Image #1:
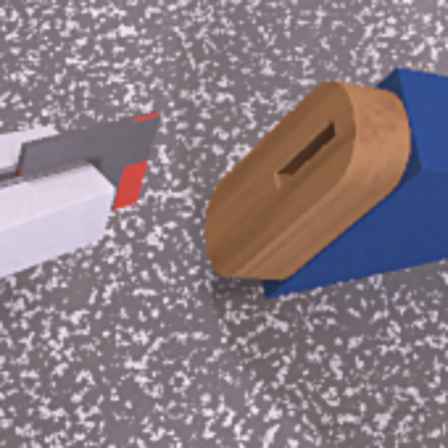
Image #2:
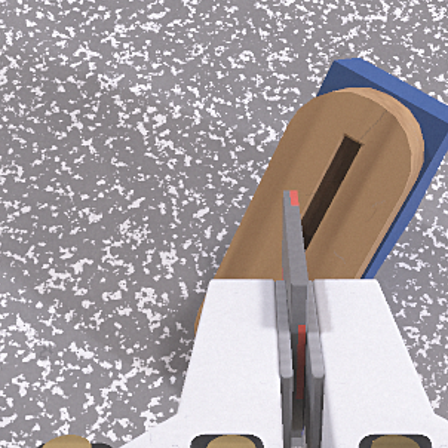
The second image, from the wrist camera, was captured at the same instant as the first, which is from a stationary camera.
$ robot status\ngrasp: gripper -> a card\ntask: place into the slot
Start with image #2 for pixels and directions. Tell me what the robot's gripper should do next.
Swing the card's back end 19 degrees left and 10 degrees up in the image, pivoting on its leading end. Twist it 24 degrees clockwise, as seen from its back end. Shift the card 5.9 mm left and 2.7 mm up in the image. Then push it straight in.
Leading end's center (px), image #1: [146, 157]
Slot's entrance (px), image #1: [304, 154]
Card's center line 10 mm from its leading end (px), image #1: [107, 168]
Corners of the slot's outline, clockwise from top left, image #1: [275, 173], [331, 120], [334, 134], [277, 186]
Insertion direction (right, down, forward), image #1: [0.75, 0.14, 0.64]
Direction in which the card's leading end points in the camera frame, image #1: [0.61, -0.20, 0.77]
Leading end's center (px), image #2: [288, 262]
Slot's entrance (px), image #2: [323, 197]
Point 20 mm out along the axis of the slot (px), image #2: [293, 216]
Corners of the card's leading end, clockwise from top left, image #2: [283, 189], [296, 189], [293, 328], [280, 328]
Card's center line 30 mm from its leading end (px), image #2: [296, 361]
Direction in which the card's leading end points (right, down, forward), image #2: [0.00, -0.48, 0.88]
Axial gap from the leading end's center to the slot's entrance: 41.6 mm
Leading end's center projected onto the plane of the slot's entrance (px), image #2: [350, 212]
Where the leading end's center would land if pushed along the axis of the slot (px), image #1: [309, 177]
